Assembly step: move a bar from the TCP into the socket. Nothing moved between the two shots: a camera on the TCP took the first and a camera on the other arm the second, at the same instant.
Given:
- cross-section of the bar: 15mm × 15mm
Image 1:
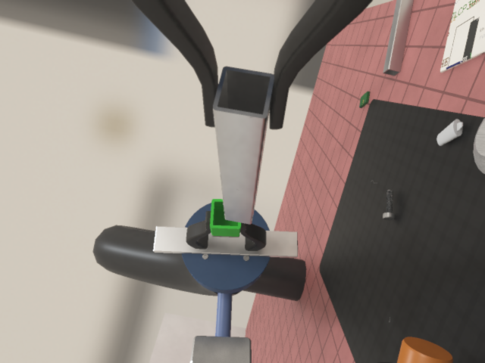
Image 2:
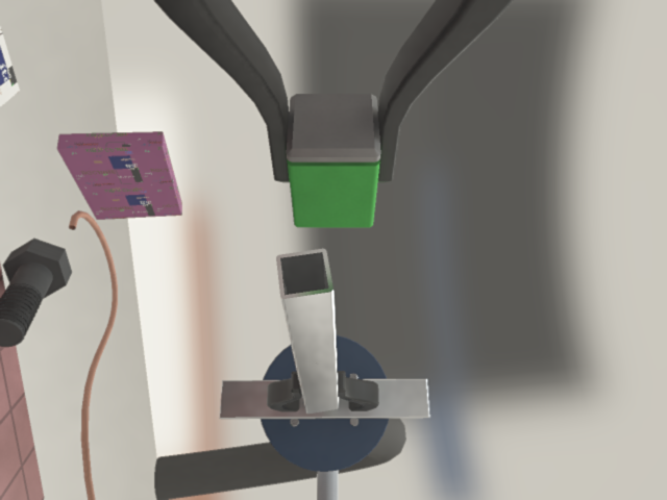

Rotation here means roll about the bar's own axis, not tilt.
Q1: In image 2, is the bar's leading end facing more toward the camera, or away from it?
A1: toward
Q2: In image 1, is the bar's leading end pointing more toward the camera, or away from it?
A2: away
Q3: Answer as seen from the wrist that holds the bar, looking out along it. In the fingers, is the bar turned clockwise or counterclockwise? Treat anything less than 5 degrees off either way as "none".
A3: clockwise
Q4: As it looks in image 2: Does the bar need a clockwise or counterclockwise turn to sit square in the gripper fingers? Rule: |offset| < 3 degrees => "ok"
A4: clockwise
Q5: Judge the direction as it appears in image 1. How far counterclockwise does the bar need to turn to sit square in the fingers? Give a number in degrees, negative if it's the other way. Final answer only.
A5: 9
